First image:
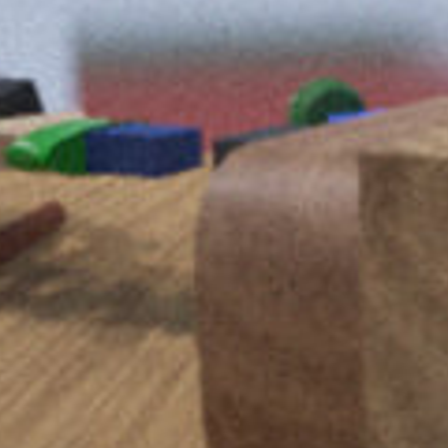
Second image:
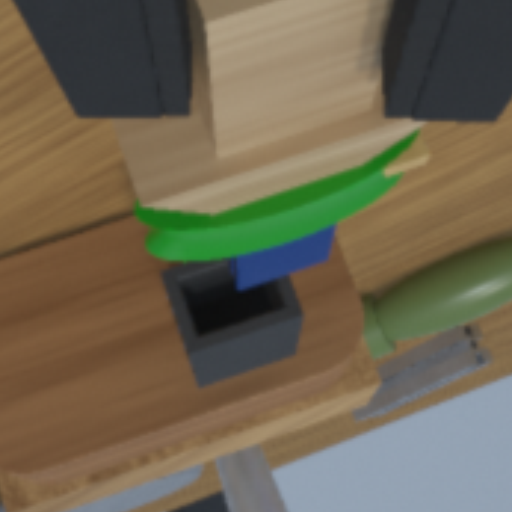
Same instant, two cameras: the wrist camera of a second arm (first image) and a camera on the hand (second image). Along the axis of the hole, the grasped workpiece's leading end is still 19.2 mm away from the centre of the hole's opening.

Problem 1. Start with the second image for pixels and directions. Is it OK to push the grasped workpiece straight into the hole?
Not yet. Move the grasped workpiece 6.1 mm to the left. Then slide it straight in.

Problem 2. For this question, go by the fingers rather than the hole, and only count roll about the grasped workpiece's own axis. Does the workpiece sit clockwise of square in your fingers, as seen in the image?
No

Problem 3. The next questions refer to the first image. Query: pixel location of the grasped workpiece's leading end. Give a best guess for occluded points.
(182, 152)

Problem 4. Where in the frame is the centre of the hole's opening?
(248, 172)

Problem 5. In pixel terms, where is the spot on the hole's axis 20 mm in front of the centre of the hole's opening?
(158, 165)

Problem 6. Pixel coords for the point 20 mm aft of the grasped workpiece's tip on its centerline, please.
(102, 147)

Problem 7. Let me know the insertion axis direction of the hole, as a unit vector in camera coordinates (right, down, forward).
[0.87, 0.04, -0.49]

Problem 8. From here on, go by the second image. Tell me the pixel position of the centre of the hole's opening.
(231, 292)

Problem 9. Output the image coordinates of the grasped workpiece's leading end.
(273, 250)

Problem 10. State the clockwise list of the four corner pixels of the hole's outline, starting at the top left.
(178, 280), (264, 250), (285, 305), (197, 335)

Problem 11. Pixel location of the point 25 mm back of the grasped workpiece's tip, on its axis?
(278, 180)

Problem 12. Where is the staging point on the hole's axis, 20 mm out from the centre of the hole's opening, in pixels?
(228, 252)

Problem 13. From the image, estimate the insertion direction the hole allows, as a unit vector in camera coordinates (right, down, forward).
[-0.01, 0.25, 0.97]

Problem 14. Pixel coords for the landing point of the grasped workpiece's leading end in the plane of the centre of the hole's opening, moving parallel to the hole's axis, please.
(270, 289)

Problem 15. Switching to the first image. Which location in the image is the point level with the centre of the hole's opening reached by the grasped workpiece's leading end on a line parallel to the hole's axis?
(267, 157)

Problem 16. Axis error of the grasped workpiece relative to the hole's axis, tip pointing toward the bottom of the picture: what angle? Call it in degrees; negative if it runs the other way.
0.0
